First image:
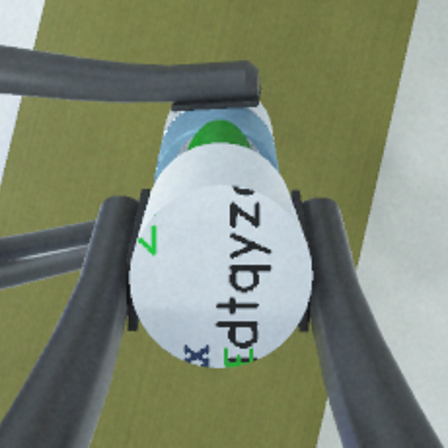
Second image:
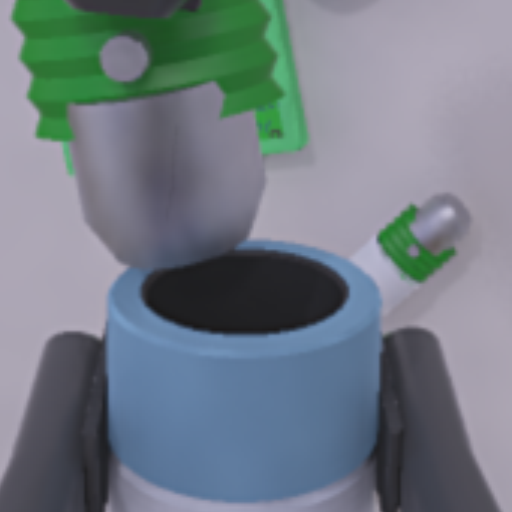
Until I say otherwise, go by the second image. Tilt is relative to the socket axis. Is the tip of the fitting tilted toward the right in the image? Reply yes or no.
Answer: yes

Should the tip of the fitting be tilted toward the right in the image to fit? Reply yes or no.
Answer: no

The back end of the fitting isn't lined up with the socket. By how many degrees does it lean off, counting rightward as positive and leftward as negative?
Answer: -11°

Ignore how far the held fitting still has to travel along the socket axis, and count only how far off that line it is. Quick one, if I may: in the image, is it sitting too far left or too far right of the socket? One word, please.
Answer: left

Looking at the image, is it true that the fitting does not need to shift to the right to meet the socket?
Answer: No

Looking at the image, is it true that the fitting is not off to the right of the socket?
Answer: Yes

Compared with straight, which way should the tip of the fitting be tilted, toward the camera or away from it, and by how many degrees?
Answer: Away from the camera, 2°

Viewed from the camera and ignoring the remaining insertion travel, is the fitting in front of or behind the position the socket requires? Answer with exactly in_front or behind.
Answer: behind
